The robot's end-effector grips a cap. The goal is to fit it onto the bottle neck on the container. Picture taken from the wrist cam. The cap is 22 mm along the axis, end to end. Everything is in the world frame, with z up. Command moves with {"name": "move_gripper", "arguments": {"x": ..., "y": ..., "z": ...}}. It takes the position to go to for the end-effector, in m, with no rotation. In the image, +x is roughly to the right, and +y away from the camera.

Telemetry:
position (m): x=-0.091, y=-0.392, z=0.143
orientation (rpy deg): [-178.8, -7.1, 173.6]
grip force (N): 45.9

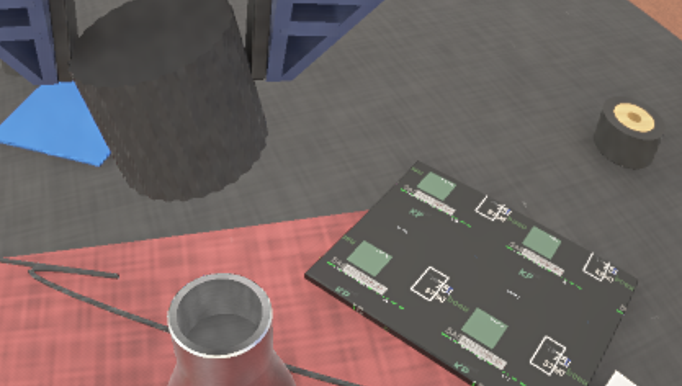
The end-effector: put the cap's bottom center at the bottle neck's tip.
{"name": "move_gripper", "arguments": {"x": -0.091, "y": -0.407, "z": 0.118}}
